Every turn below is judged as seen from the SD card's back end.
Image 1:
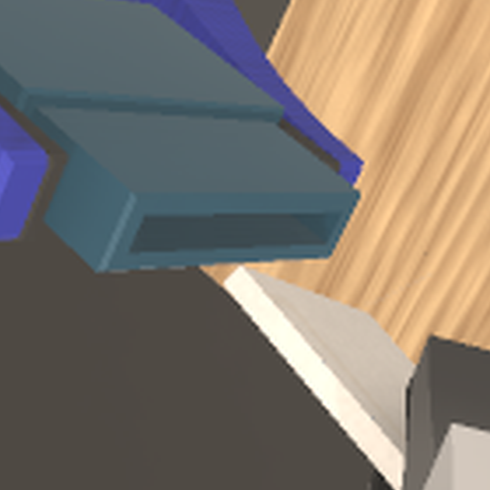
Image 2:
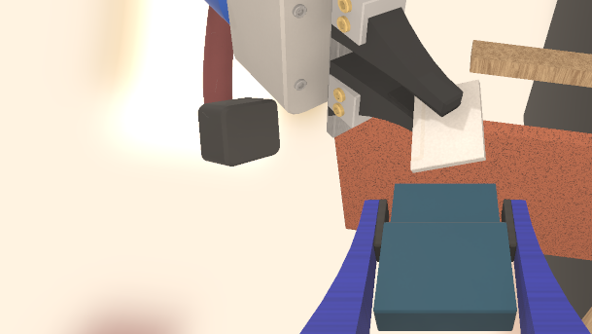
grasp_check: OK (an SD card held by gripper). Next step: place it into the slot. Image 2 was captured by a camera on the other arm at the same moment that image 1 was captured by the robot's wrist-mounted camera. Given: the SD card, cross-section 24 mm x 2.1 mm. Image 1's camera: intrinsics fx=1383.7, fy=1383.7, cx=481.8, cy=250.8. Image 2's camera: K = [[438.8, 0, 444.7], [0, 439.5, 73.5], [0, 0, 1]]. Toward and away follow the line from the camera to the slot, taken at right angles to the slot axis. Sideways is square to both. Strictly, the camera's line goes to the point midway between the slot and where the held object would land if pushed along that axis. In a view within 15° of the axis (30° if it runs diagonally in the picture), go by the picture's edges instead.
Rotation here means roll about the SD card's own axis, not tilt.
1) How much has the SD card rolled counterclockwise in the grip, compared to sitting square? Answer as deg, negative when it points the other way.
-29
